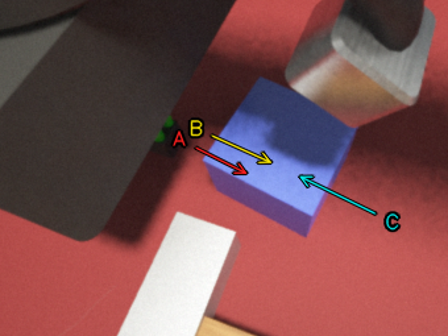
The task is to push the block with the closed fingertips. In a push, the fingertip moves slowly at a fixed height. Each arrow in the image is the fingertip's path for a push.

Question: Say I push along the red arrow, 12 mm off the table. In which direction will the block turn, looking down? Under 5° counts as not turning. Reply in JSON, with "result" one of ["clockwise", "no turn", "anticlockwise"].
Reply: {"result": "anticlockwise"}
